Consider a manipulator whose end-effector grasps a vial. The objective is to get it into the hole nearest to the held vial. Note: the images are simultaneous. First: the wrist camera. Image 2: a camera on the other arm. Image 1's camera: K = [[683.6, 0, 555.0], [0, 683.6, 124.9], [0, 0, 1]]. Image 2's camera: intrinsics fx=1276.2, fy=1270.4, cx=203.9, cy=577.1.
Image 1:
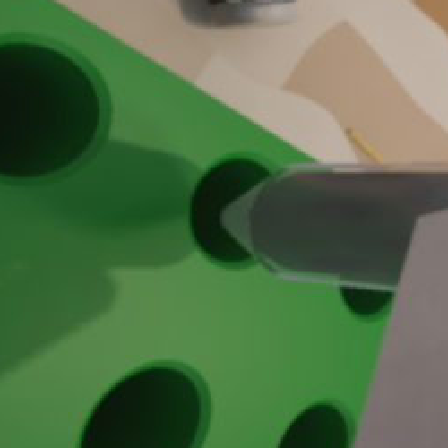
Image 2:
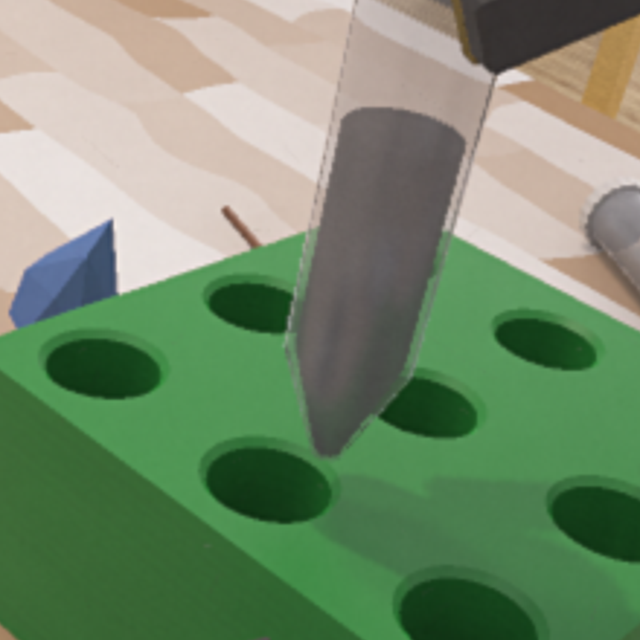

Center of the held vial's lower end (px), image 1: (233, 217)
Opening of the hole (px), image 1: (243, 210)
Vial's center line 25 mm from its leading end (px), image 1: (301, 221)
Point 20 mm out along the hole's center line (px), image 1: (293, 212)
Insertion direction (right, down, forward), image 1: [-0.87, 0.03, 0.48]
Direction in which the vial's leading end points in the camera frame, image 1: [-0.87, 0.03, 0.48]
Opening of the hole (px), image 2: (270, 477)
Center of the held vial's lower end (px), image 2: (326, 452)
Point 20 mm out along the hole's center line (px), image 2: (285, 403)
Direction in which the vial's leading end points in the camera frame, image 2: [-0.13, 0.75, 0.65]
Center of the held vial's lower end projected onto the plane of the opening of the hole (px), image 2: (316, 490)
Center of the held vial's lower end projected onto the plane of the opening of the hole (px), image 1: (206, 216)
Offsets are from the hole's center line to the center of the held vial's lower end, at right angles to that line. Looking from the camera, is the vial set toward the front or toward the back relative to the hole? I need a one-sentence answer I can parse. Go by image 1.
It is set toward the front.
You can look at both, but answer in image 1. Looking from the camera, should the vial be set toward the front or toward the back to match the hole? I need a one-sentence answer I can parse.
It should be set toward the back.
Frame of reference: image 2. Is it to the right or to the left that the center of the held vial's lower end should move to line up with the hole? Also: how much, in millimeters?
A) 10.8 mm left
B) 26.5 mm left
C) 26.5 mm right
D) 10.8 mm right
A
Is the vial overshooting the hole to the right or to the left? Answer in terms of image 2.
right
